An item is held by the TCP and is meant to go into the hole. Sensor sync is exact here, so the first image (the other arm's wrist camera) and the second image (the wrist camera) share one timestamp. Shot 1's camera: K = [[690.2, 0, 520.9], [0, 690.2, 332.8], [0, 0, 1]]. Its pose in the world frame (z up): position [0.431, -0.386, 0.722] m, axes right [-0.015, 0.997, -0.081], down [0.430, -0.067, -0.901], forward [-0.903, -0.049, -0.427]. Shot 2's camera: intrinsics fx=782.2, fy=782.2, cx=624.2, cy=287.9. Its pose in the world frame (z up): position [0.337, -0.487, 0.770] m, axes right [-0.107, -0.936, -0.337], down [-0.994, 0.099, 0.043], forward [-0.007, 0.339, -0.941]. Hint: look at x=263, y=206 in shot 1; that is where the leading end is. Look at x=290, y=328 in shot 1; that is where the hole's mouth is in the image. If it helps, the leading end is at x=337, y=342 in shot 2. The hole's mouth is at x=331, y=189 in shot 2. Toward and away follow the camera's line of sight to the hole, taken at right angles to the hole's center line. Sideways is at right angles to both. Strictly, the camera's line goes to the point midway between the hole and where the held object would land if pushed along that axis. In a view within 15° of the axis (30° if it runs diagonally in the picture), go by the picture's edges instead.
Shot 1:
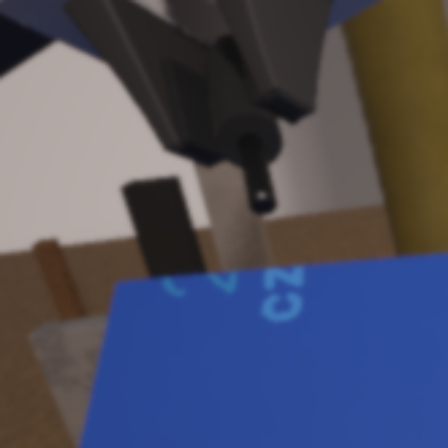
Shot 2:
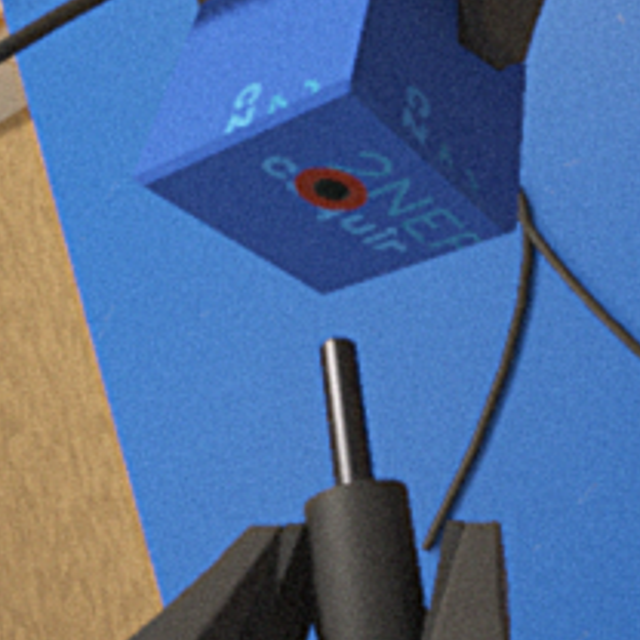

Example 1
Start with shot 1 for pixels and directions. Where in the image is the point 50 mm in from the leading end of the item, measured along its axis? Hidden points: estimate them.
x=232, y=55
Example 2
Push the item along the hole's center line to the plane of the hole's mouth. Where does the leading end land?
x=253, y=337
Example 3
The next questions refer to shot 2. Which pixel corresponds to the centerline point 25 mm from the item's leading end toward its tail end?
x=365, y=567
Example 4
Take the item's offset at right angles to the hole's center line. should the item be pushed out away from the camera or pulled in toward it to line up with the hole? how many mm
pushed out away from the camera, 3 mm
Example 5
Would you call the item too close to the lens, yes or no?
Yes
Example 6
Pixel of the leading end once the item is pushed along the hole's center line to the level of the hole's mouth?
x=367, y=183
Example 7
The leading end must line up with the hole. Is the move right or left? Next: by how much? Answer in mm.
Left, 4 mm
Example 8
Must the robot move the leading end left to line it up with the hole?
Yes
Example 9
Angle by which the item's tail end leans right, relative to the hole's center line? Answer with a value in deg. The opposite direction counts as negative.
15
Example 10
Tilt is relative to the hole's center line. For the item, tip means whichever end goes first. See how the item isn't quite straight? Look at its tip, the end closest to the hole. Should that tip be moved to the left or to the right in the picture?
Right
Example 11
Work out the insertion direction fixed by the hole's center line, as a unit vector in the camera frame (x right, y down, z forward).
[-0.02, -0.85, 0.52]
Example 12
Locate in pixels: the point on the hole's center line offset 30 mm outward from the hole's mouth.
x=283, y=407
